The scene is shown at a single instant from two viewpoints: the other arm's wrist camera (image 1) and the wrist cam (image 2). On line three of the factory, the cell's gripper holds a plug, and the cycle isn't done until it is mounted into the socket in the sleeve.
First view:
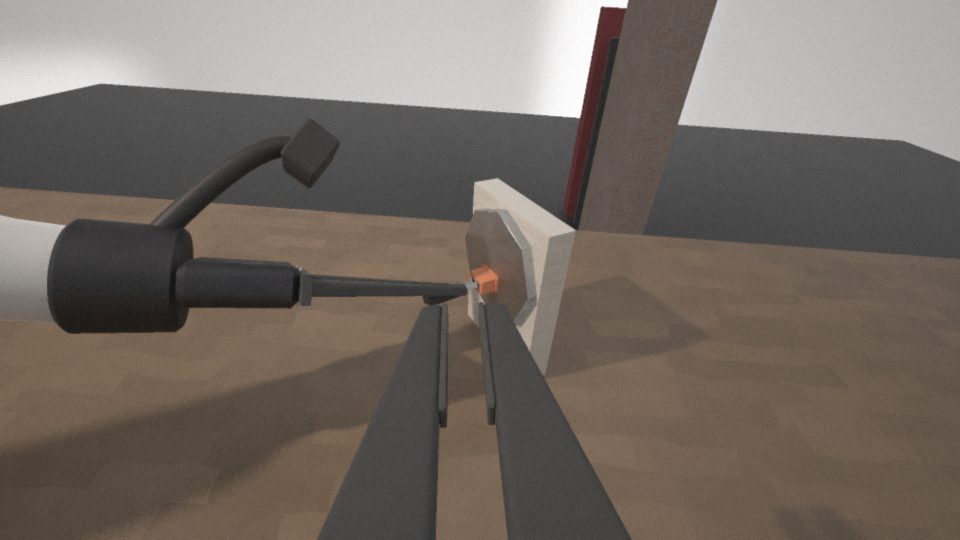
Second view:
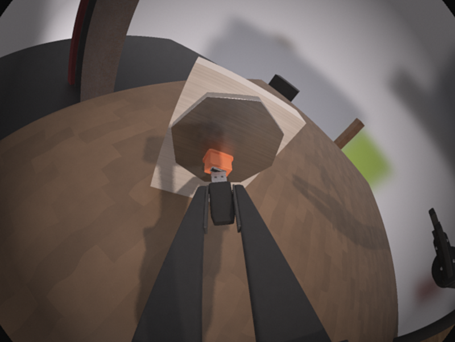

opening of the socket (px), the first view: (475, 282)
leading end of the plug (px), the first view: (473, 284)
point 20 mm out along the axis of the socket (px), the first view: (454, 288)
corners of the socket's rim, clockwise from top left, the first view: (472, 276), (479, 284), (479, 288), (472, 281)
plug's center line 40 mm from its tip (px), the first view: (432, 298)
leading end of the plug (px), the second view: (218, 173)
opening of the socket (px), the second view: (218, 171)
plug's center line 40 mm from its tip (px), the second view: (223, 216)
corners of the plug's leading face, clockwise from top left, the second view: (211, 172), (225, 171), (225, 174), (211, 175)
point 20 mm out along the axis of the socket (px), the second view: (218, 190)
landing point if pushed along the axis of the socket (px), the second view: (218, 171)
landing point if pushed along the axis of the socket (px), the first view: (475, 283)

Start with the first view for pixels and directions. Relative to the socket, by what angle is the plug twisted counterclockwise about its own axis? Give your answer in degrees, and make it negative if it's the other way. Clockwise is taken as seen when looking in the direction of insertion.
28

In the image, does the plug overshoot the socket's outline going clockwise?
No.

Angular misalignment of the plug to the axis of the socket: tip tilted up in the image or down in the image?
up

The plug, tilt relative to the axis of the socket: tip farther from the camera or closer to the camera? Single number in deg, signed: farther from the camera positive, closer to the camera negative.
3

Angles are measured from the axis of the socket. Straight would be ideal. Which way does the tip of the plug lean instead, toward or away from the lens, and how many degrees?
Away from the lens, 3°

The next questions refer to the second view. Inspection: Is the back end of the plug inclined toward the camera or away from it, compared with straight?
The back end is inclined 2° away from the camera.

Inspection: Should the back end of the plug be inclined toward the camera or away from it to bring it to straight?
The back end should be inclined 2° toward the camera.
